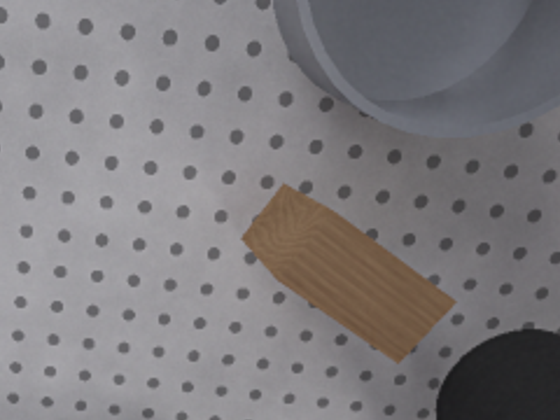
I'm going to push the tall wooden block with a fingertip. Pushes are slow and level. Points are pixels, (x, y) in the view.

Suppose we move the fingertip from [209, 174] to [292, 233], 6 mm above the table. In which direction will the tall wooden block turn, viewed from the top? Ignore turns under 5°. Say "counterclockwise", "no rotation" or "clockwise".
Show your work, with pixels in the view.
In the view, it goes mostly right.
The center of mass is at [336, 266]. Projected to the push's height, it's at [315, 250].
The push's line passes through the center of mass.
Pushing right, through the center of mass, slides it with almost no turn.
Answer: no rotation
